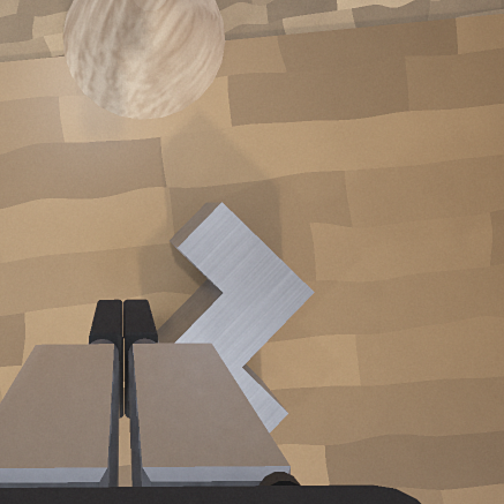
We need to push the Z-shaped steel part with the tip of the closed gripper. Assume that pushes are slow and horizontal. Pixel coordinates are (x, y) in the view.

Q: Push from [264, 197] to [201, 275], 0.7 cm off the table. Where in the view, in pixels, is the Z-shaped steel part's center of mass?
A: [223, 319]

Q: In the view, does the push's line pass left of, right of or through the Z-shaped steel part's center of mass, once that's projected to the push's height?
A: Left of it

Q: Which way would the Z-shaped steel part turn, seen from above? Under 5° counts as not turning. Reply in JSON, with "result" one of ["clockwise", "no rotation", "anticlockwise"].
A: {"result": "anticlockwise"}
